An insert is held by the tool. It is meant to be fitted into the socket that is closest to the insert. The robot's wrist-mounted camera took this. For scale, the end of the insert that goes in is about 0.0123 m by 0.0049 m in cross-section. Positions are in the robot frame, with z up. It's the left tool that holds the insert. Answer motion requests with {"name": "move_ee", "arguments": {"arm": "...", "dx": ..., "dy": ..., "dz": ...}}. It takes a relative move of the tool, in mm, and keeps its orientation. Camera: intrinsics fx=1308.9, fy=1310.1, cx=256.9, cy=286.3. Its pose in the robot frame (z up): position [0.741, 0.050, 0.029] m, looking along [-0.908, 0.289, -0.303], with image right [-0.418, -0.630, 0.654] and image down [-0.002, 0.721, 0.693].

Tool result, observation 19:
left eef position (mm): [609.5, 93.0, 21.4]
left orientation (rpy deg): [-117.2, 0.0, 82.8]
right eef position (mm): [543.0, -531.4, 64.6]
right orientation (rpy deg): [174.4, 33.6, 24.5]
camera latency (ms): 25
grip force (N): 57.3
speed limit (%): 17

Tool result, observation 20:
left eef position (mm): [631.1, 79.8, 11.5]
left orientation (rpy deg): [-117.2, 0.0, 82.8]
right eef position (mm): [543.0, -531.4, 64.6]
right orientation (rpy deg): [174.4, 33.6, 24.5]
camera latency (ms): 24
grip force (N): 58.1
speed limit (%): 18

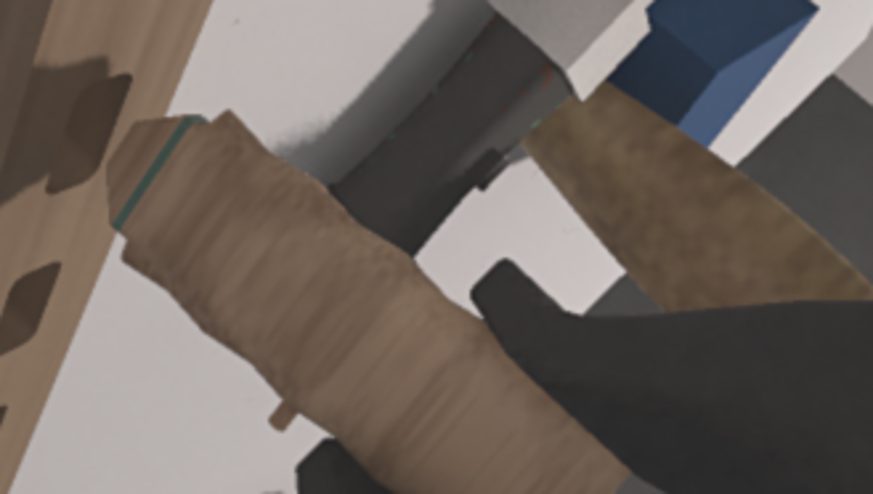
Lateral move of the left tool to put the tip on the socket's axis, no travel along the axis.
{"name": "move_ee", "arguments": {"arm": "left", "dx": 0.9, "dy": 1.7, "dz": 0.0}}
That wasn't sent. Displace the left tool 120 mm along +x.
{"name": "move_ee", "arguments": {"arm": "left", "dx": 120.0, "dy": 0.0, "dz": 0.0}}
